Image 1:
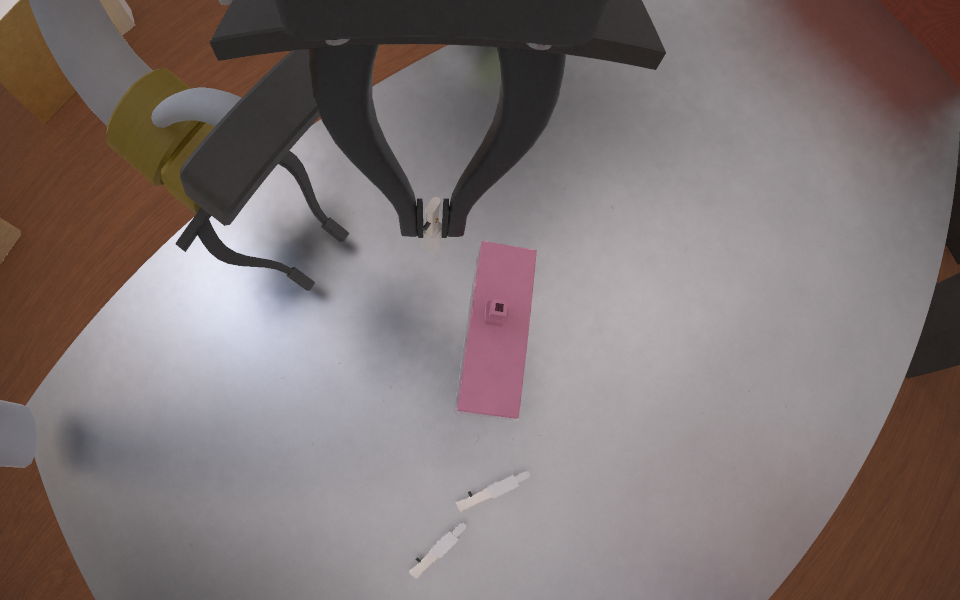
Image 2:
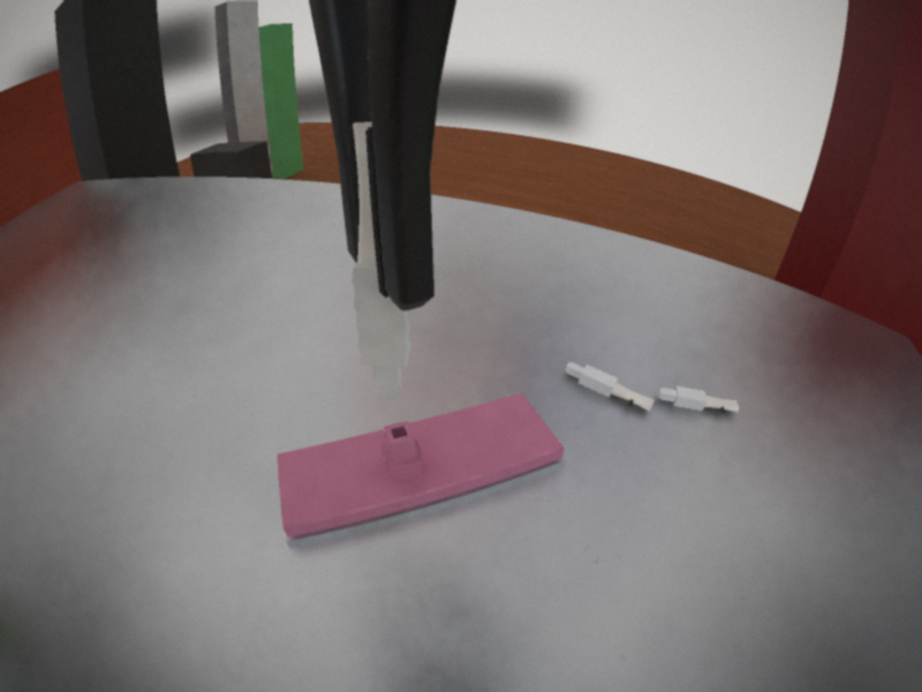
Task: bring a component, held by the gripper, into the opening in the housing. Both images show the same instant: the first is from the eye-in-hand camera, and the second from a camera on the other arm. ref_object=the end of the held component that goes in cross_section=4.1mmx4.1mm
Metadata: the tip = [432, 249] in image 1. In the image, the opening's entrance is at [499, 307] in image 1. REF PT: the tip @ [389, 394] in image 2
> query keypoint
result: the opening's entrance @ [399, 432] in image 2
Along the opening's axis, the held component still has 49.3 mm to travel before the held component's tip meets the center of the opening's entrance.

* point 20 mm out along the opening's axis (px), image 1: [505, 297]
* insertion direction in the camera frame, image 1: [-0.11, 0.28, 0.95]
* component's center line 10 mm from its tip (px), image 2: [385, 347]
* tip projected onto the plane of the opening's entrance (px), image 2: [412, 534]
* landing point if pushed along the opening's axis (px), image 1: [432, 284]
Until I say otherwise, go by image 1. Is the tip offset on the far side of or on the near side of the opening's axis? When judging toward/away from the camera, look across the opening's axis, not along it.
far side
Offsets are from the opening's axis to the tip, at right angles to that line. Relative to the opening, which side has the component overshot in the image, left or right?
Left
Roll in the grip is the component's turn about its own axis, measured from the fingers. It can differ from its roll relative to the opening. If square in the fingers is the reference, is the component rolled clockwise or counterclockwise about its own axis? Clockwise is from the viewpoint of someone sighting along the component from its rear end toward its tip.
clockwise
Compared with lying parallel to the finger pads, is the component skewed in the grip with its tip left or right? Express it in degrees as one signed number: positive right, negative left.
0
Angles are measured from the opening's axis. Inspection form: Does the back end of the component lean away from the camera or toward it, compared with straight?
The back end leans 3° toward the camera.
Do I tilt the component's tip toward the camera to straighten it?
Yes.
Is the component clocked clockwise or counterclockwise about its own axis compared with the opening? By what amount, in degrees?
Can't tell exactly from this view: somewhere between 38 deg clockwise and 7 deg clockwise. I'd look again from closer, or from another side.
